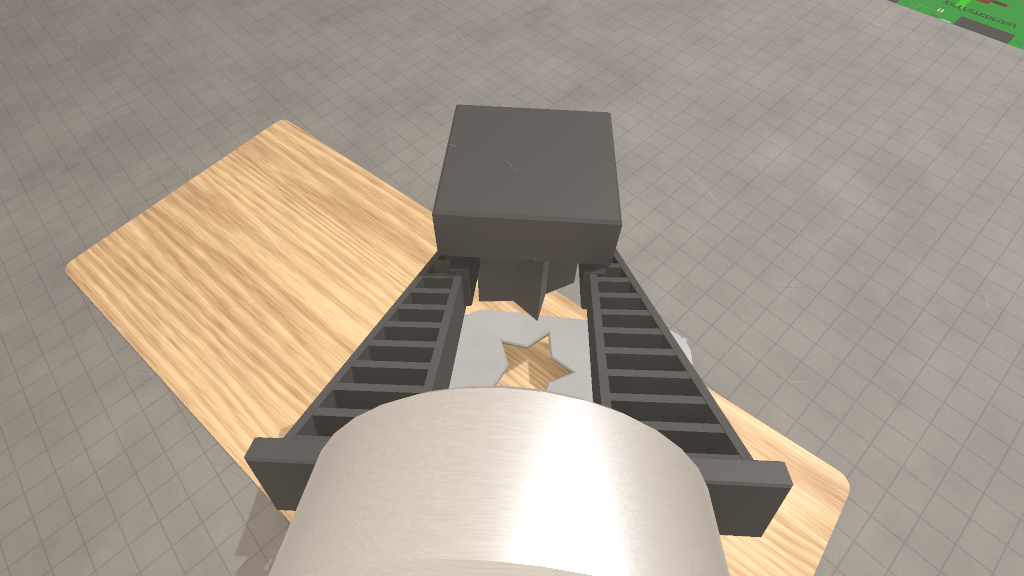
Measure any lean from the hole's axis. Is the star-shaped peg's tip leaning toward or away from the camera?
It's leaning toward the camera.
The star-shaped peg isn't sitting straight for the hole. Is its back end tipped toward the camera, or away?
Away
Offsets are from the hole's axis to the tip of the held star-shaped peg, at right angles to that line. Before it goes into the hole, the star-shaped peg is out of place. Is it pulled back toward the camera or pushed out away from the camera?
Pushed out
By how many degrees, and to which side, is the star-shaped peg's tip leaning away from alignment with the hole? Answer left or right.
4 degrees, left
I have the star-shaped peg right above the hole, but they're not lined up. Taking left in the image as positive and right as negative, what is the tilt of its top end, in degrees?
-4°
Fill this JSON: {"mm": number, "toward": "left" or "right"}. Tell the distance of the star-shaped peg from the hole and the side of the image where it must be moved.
{"mm": 2, "toward": "right"}
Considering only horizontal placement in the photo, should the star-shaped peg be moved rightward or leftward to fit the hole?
It should be moved rightward.
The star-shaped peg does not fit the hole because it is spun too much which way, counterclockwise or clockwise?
counterclockwise
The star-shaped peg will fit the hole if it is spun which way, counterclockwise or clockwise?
clockwise
